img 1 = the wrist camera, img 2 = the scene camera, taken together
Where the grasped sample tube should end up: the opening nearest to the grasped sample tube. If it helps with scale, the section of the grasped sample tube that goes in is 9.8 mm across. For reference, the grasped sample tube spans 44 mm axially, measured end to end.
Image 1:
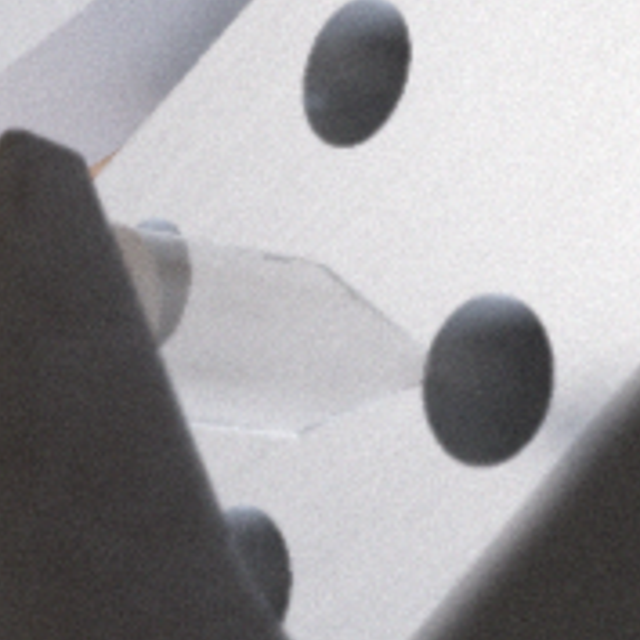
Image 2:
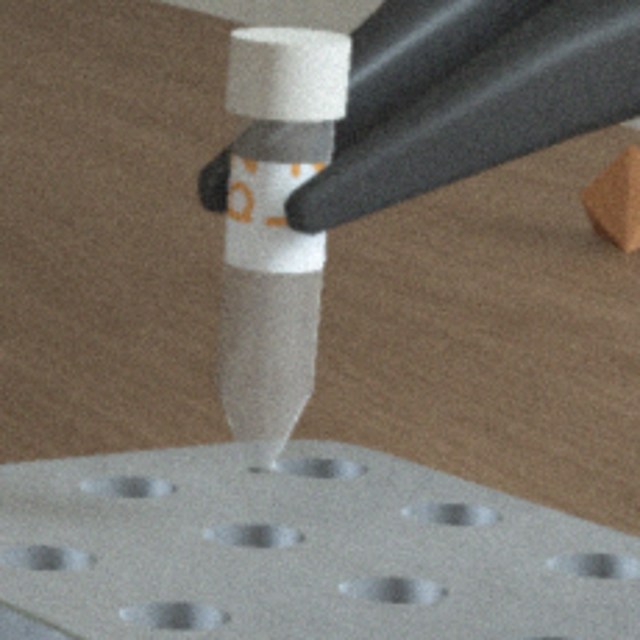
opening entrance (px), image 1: [486, 379]
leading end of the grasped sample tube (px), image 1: [415, 365]
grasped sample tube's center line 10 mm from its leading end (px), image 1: [278, 344]
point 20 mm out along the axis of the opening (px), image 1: [226, 330]
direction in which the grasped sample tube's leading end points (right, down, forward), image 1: [0.84, 0.15, 0.53]
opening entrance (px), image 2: [254, 535]
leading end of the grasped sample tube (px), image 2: [257, 470]
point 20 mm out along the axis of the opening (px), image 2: [263, 342]
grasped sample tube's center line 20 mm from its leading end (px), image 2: [272, 277]
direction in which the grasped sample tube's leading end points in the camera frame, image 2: [-0.03, 0.94, 0.33]
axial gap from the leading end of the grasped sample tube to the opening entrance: 7 mm
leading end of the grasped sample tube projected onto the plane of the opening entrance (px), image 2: [254, 533]
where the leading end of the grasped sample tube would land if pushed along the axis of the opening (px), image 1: [496, 380]
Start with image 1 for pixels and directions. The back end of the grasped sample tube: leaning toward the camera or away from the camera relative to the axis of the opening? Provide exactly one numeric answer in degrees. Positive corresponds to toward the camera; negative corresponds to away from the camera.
-2
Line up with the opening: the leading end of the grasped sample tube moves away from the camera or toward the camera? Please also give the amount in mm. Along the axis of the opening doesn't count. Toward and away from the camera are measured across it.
away, 1 mm
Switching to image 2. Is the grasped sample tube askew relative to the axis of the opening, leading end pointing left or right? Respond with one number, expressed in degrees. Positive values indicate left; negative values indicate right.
1
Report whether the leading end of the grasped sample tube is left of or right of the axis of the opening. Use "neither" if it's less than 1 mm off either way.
neither
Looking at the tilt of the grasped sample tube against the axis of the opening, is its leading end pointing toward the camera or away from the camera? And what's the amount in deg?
away, 2°
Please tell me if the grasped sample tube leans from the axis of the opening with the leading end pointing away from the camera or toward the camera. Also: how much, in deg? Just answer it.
away, 2°
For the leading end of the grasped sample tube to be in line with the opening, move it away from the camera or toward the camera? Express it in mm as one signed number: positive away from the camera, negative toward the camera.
-1
